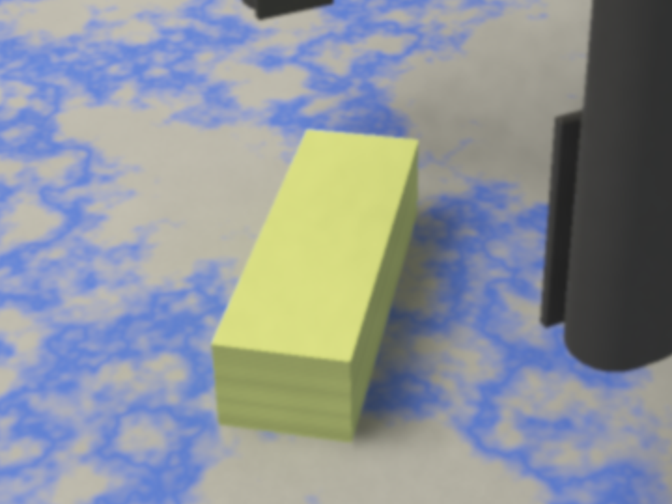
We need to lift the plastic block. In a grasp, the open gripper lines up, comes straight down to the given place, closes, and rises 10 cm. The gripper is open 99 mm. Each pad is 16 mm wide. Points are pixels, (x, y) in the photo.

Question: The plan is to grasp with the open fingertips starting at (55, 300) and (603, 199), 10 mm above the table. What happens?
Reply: It's held firmly, and lifts cleanly.
